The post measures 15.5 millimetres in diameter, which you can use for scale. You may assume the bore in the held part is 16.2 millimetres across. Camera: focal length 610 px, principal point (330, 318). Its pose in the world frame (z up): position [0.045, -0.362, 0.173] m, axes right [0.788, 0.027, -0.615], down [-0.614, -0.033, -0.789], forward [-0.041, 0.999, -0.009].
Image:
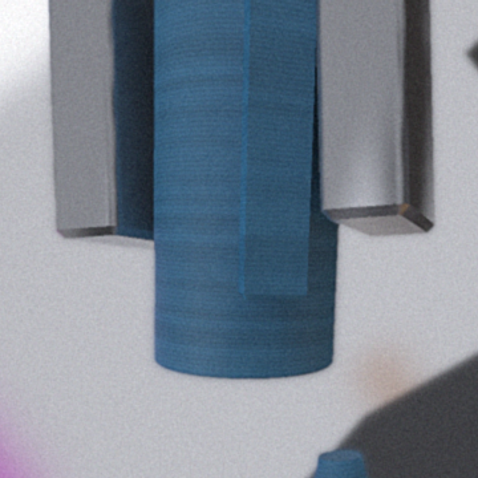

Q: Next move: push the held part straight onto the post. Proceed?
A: Not yet. Swing the held part's back end 3.5° left and 5.6° farther from the camera, pivoting on its leading end. Shift the held part 10 mm right and 5 mm closer to the camera. Then guide it straight on.

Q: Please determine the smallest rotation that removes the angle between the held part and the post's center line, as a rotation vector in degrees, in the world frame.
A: [-4, -4, 3]

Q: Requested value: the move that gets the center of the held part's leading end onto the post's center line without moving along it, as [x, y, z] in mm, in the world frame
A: [8.2, -3.6, -6.0]
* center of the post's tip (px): (340, 455)
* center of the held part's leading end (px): (245, 360)
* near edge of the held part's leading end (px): (238, 380)
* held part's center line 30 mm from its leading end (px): (252, 75)
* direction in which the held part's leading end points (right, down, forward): [-0.04, 0.99, 0.12]
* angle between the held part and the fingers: 7.0°
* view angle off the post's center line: 75.6°
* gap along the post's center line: 10 mm
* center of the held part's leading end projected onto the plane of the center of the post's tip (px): (248, 448)
